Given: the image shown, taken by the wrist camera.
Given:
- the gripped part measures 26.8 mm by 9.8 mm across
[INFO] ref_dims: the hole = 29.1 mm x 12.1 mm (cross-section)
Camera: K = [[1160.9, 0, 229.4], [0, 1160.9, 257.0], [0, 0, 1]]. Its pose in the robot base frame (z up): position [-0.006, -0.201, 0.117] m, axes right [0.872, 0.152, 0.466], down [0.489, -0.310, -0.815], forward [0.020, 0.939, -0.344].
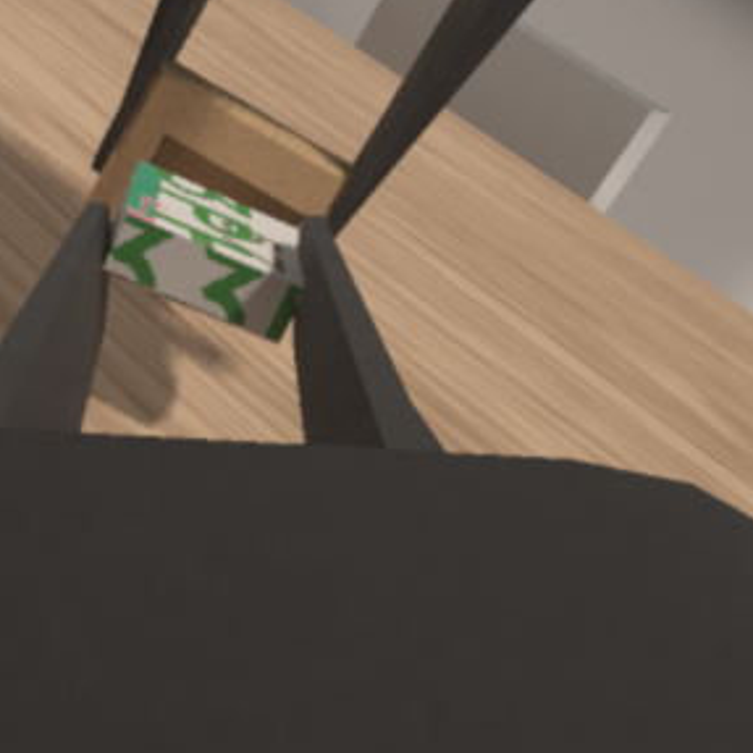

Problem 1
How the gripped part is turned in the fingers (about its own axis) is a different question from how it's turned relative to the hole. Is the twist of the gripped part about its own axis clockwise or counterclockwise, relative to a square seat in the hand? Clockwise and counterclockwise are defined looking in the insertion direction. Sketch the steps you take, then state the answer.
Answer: Across its leading end, its midline runs from (131, 188) to (279, 253)
Square in the fingers, that would run from (125, 216) to (287, 226)
So it's rolled about 21° clockwise
Answer: clockwise
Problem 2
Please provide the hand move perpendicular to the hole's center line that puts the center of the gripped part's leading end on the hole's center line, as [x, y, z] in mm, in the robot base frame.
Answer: [-0.1, -0.3, -2.9]
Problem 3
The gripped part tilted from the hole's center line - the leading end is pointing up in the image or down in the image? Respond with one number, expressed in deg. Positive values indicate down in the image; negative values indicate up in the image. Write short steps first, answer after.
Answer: Leading end at (206, 221)
20 mm back along its center line: (204, 260)
If it were straight, that would be at (188, 249)
The difference has a component of 10.3 px down in the image
At about 6.96 px/mm, that's 10.3 / 6.96 = 1.5 mm
Its back end leans asin(1.5 / 20) = 4° that way, so its leading end points up in the image
Answer: -4
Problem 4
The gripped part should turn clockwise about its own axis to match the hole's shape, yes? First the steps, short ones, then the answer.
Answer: Across its leading end, its midline runs from (131, 188) to (279, 253)
Matched to the hole, that would run from (135, 182) to (276, 259)
So it's rolled about 5° counterclockwise
Answer: yes
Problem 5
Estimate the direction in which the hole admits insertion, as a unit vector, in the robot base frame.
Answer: [0.00, 1.00, -0.10]
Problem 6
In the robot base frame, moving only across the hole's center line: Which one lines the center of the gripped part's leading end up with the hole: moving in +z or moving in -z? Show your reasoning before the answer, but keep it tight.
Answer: Move right ≈ -1.5 mm, along [0.88, 0.05, 0.48]
Move down in the image ≈ 2.5 mm, along [0.48, -0.09, -0.87]
z: -1.5 × 0.48 + 2.5 × -0.87 = -2.9 mm
Answer: -z
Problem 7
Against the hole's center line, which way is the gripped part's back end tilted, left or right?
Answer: right
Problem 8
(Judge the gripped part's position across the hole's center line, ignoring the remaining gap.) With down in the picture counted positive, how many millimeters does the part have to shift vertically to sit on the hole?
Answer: 2.5 mm
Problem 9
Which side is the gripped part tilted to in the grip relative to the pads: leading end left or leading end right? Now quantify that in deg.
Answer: 0°
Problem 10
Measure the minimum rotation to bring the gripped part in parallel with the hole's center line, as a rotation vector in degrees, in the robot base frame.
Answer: [-1, -1, -8]
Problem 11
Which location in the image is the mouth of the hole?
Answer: (218, 202)
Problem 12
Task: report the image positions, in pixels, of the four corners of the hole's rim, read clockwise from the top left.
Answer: (165, 133), (304, 215), (271, 270), (133, 190)
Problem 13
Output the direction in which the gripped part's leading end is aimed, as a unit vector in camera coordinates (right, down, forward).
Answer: [0.00, -0.30, 0.95]
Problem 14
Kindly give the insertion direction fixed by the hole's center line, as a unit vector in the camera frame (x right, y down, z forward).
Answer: [0.11, -0.23, 0.97]
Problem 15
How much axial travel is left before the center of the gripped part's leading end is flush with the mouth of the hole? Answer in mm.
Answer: Can't tell exactly when looking along the axis: roughly 13 to 35 mm. A side view would settle it.
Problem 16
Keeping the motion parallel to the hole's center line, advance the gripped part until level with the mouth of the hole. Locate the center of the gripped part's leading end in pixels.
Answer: (226, 189)
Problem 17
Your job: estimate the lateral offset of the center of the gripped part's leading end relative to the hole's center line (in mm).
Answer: 2.9
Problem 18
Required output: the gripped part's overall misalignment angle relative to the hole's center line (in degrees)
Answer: 8
